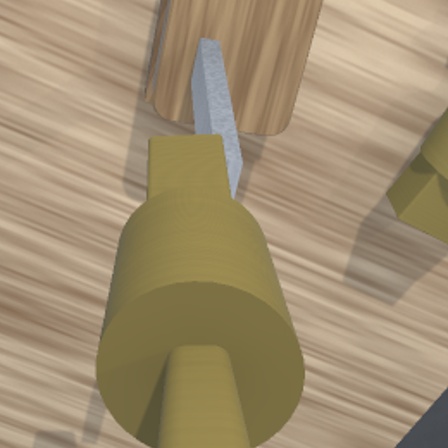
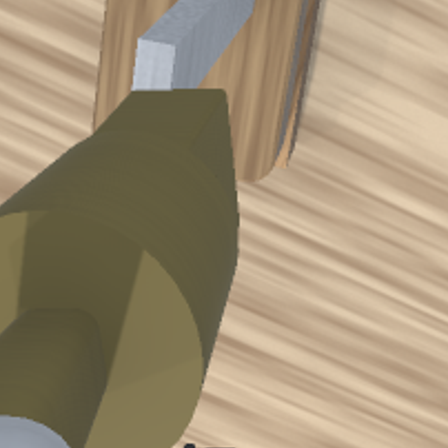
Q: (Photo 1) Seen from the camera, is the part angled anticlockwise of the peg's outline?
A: Yes
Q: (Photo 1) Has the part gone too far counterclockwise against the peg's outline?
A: Yes
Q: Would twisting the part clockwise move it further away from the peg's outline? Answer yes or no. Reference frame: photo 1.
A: No
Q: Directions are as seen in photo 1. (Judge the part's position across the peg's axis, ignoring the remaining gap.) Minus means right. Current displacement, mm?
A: 7 mm
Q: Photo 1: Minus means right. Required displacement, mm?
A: -7 mm
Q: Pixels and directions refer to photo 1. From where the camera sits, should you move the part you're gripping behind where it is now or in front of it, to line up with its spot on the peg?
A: Behind
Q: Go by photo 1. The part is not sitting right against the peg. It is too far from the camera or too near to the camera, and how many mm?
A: Too near to the camera, by 8 mm.
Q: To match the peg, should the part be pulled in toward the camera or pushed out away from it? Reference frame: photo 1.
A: Pushed out
